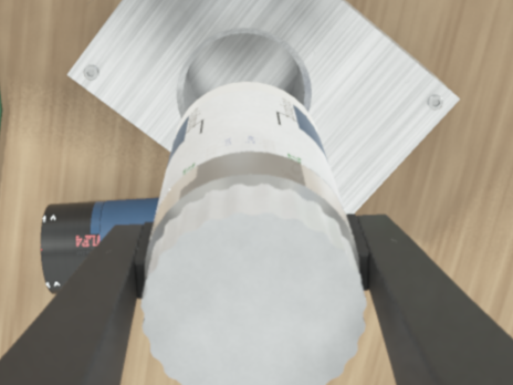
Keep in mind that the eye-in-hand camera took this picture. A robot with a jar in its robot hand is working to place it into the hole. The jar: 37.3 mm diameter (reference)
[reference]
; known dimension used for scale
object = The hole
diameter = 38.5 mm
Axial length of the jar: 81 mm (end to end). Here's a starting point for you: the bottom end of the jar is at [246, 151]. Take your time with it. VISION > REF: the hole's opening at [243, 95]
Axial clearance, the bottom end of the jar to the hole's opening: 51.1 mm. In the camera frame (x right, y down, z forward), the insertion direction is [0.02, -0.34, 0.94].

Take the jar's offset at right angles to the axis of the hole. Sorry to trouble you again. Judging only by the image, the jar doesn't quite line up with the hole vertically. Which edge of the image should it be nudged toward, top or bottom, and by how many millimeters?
Top, 1.6 mm
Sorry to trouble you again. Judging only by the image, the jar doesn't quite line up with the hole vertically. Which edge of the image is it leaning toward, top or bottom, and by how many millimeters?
Bottom, 1.6 mm
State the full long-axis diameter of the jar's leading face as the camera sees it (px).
131 px
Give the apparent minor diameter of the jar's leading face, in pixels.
123 px
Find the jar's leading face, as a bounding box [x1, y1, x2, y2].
[181, 88, 311, 212]
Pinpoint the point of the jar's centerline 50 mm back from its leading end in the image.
[249, 233]
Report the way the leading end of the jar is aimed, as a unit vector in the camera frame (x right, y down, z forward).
[0.02, -0.34, 0.94]
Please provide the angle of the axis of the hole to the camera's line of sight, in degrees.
14°
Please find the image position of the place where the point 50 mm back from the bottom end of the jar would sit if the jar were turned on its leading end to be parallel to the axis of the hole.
[249, 233]
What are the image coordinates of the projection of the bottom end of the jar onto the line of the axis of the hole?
[246, 145]
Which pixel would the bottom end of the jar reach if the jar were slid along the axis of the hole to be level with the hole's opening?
[244, 100]
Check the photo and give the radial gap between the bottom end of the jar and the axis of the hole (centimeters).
0.16 cm
